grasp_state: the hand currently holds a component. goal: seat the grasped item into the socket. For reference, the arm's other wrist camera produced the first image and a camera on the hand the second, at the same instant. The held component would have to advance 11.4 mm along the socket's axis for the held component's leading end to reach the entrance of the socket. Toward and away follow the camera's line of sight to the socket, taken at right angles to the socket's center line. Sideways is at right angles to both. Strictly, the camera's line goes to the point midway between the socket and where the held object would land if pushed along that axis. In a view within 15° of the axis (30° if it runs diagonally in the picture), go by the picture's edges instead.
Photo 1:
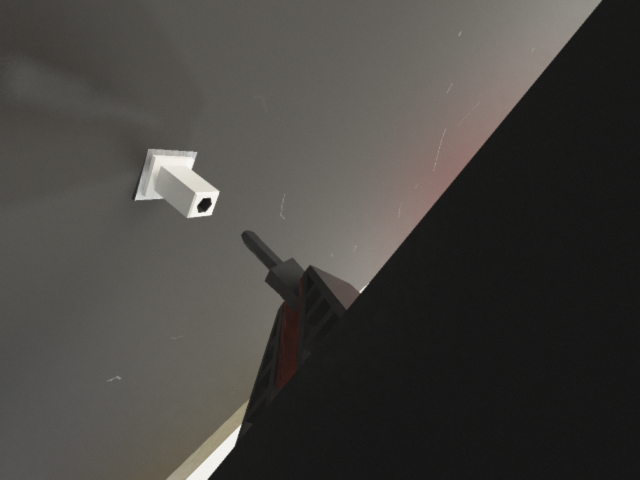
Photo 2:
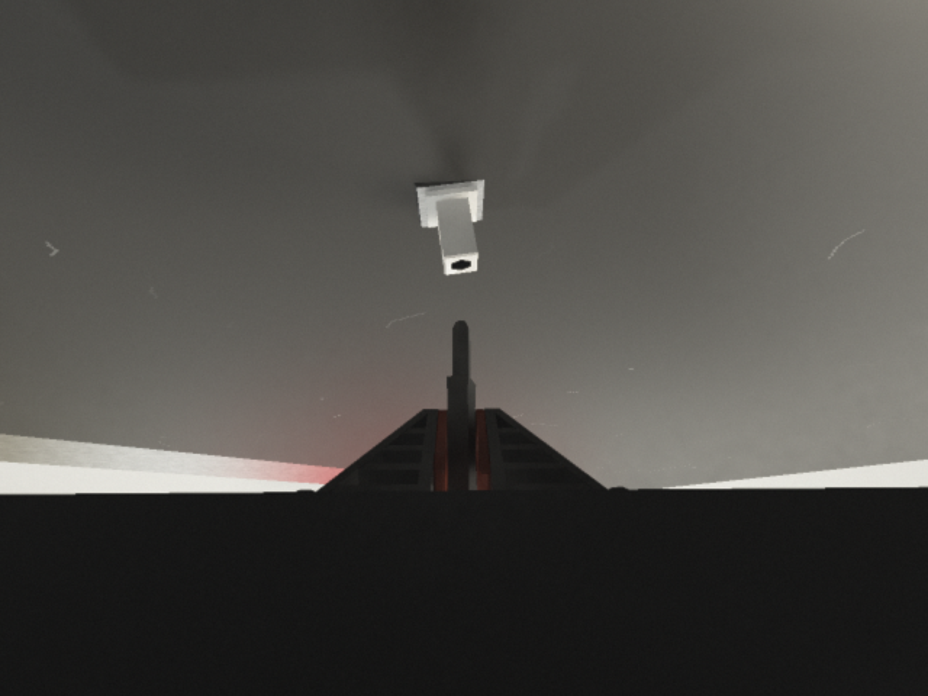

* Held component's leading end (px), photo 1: [244, 233]
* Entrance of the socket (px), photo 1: [204, 205]
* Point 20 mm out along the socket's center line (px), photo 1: [260, 250]
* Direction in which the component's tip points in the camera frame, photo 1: [-0.69, -0.66, 0.30]
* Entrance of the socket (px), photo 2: [461, 265]
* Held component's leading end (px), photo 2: [461, 322]
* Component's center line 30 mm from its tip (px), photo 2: [462, 465]
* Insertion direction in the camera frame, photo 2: [-0.14, -0.93, 0.34]
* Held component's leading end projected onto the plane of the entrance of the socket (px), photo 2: [453, 274]
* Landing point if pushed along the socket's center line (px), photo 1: [214, 209]
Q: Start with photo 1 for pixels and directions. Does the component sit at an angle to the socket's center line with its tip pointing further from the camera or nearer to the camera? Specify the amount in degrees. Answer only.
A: Nearer, 4.3 degrees
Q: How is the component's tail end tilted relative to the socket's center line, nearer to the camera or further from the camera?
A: Further
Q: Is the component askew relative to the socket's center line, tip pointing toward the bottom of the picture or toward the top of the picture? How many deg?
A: Up, 6.6 degrees
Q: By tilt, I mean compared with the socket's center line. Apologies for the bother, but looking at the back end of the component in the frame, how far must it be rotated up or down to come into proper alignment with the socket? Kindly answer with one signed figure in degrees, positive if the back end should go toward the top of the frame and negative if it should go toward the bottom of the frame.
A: +6.6°
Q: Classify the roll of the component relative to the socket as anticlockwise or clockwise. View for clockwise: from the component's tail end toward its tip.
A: Anticlockwise
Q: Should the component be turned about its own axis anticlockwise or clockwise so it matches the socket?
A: Clockwise
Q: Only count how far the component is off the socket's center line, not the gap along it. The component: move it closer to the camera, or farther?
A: Closer
